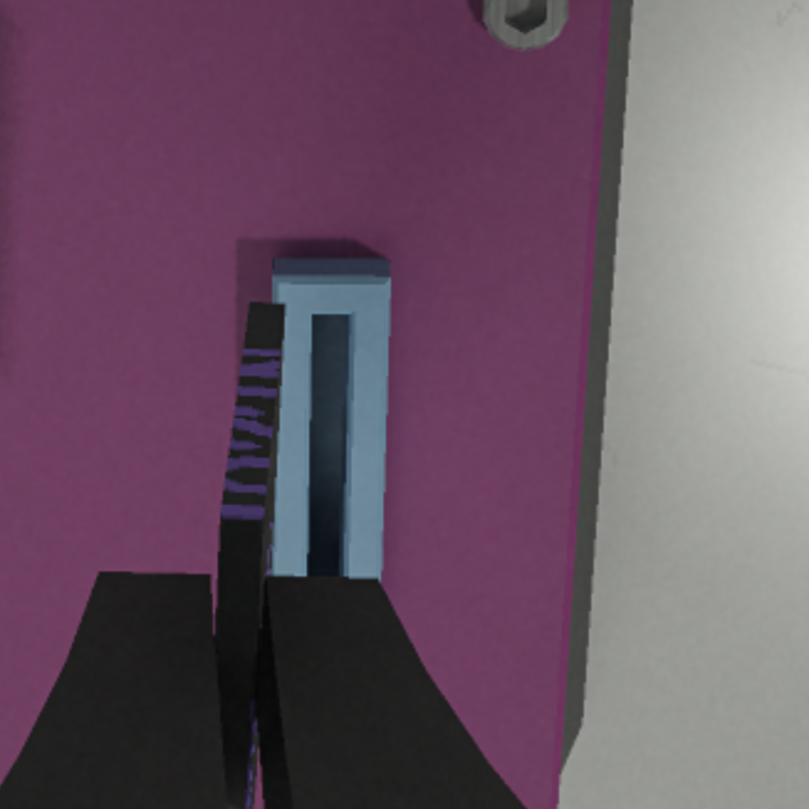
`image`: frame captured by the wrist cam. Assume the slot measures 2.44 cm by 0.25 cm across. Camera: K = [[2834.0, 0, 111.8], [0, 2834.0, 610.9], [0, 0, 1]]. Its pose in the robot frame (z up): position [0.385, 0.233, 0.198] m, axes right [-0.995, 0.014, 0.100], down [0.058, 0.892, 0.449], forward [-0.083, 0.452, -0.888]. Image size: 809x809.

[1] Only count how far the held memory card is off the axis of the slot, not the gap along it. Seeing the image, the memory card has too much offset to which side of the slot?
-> The left
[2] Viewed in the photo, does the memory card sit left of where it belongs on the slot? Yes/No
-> Yes
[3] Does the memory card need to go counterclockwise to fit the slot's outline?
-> Yes
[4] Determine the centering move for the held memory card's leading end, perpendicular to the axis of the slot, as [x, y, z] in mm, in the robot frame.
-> [-4.4, 8.2, 0.7]
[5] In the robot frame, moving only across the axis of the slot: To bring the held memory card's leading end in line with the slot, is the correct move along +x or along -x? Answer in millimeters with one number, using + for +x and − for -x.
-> -4
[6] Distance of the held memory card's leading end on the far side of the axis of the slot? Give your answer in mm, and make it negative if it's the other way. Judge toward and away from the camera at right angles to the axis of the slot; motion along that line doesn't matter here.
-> -8
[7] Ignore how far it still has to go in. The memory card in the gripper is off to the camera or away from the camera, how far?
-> To the camera, 8 mm.
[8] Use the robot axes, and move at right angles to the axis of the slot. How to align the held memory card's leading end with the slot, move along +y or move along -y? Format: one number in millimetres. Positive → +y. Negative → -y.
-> 8
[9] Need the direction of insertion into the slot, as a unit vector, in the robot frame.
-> [-0.16, 0.00, -0.99]
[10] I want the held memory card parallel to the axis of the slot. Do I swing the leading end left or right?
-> left
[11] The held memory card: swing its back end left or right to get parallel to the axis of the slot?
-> right
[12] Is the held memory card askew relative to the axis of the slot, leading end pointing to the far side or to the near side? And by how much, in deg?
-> far side, 2 deg
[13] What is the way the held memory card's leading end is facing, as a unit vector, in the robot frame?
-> [-0.19, 0.03, -0.98]
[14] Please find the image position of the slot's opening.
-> [327, 486]
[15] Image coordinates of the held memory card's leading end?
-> [258, 492]
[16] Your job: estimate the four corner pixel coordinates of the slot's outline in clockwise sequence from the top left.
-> [311, 315], [350, 315], [341, 647], [305, 647]
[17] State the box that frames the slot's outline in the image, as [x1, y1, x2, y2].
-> [305, 315, 350, 647]
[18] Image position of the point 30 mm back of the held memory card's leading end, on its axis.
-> [232, 720]
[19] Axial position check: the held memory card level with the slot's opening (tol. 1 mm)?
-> no
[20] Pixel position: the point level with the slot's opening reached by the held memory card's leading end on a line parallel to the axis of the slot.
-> [261, 372]
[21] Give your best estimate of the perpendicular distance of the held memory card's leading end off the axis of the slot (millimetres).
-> 9 mm
